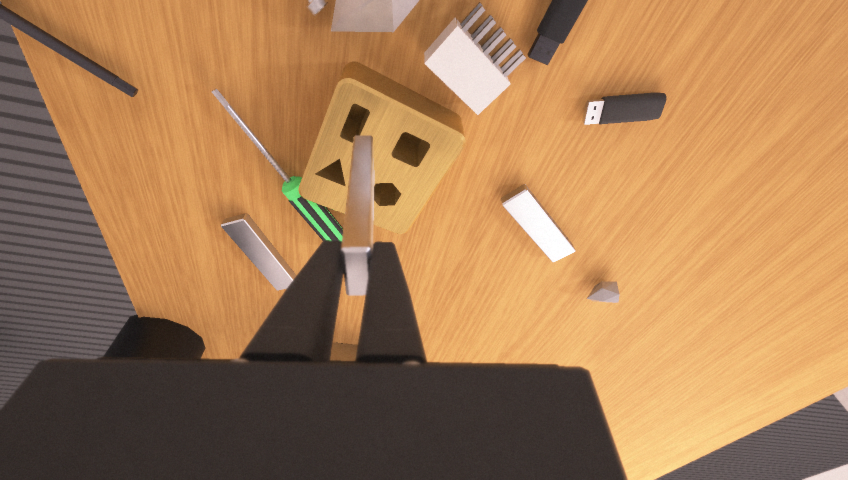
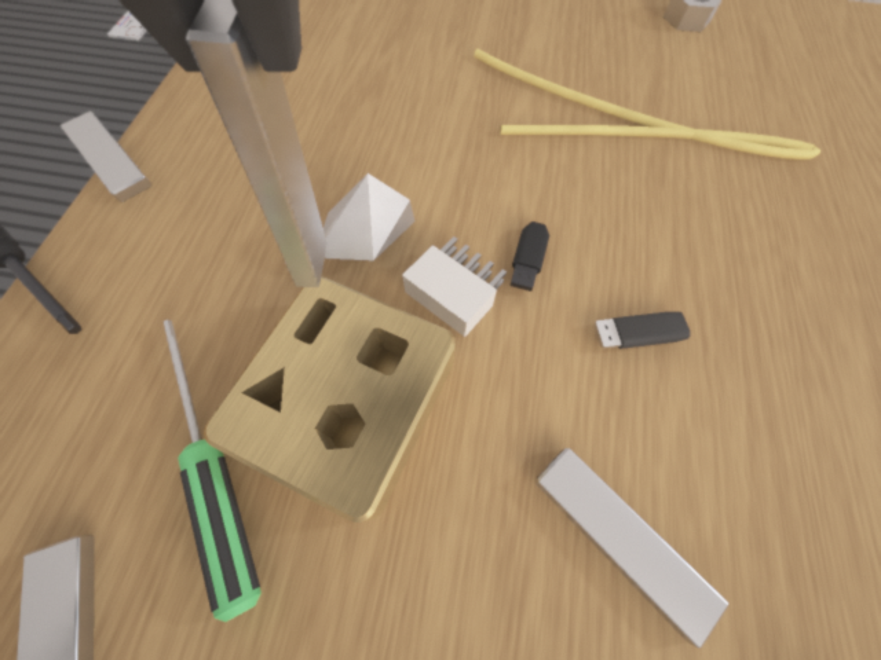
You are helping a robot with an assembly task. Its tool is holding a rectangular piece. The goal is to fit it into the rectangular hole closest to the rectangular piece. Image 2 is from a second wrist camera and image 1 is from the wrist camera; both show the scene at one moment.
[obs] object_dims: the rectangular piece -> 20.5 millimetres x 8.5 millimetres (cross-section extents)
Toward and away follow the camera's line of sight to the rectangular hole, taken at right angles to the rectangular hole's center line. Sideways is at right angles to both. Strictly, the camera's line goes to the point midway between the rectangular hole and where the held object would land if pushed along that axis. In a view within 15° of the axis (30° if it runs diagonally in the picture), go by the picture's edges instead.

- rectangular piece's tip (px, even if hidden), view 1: [364, 155]
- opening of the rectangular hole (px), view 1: [354, 124]
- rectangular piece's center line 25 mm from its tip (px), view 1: [362, 183]
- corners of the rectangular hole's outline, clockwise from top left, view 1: [353, 102], [370, 111], [355, 144], [339, 136]
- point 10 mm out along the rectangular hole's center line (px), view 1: [352, 132]
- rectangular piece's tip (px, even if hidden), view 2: [311, 264]
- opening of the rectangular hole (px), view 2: [315, 320]
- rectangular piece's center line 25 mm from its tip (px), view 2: [294, 214]
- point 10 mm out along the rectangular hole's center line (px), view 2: [308, 310]
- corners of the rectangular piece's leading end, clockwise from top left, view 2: [306, 244], [324, 245], [317, 286], [298, 285]
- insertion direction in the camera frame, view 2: [0.00, 0.41, 0.91]
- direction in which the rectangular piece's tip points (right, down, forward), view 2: [-0.08, 0.46, 0.88]
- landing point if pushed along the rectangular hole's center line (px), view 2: [337, 313]
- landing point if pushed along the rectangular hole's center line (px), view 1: [371, 118]
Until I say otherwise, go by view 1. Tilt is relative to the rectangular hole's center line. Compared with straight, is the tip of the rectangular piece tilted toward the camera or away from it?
The tip is tilted 4° away from the camera.
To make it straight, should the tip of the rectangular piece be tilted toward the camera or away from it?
The tip should be tilted 4° toward the camera.
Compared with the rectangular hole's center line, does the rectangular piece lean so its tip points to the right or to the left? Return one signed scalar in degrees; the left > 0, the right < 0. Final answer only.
+3
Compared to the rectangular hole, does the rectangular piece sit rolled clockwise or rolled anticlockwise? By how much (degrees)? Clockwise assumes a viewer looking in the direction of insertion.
25° anticlockwise
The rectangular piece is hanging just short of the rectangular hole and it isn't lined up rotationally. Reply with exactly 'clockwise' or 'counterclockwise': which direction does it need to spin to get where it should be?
clockwise
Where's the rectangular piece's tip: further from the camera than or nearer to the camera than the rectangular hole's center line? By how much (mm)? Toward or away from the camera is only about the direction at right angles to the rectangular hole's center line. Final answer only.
6 mm nearer
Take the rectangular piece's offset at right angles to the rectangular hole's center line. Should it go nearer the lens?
No
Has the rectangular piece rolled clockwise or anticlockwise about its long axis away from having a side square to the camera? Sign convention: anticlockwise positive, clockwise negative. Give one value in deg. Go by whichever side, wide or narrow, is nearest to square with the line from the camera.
+6
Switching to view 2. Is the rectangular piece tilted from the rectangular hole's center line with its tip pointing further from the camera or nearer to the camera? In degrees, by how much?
0°
